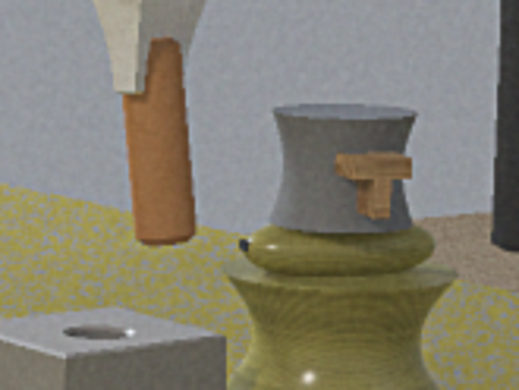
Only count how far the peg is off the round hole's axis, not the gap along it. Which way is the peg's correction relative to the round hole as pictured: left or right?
Left
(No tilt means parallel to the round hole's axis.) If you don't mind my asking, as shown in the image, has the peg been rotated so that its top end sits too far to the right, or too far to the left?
Its top end sits 6° too far to the left.
